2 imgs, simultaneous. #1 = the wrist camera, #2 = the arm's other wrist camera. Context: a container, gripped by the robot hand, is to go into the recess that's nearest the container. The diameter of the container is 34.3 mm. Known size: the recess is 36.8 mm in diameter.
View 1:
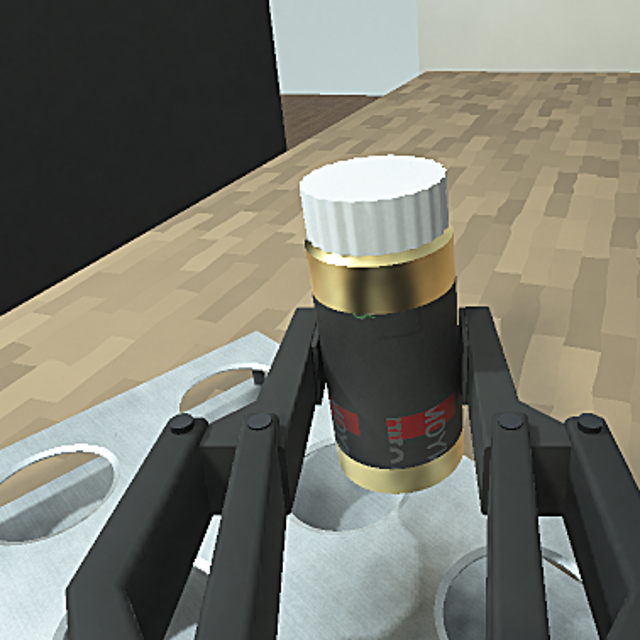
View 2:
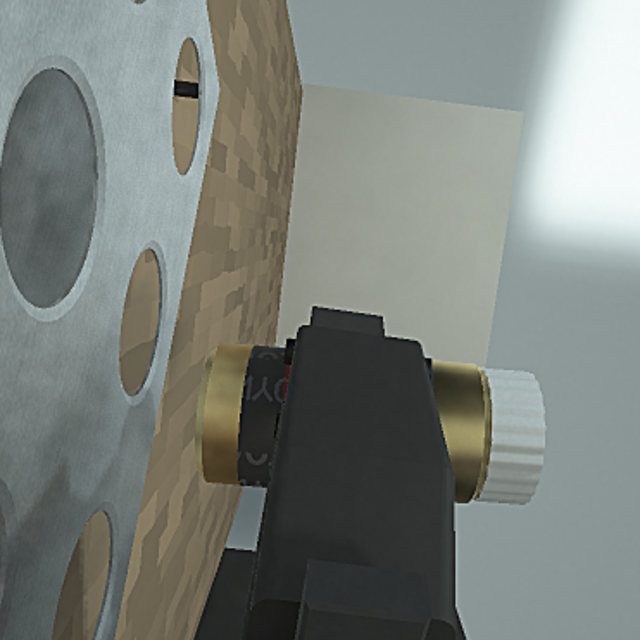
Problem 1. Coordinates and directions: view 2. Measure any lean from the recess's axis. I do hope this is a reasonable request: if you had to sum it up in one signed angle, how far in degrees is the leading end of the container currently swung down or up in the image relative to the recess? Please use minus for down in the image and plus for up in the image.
-1.8°
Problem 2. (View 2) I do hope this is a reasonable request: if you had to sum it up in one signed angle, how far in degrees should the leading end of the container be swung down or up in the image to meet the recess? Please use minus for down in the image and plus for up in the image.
+1.8°
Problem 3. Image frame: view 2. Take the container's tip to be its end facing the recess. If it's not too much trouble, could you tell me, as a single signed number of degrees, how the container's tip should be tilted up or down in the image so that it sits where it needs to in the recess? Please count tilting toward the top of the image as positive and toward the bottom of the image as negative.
+1.8°
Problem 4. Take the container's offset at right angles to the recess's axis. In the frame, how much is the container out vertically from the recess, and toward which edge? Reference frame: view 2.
19.8 mm, toward the bottom edge
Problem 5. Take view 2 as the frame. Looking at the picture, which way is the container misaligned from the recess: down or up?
Down
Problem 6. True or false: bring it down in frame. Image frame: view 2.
False
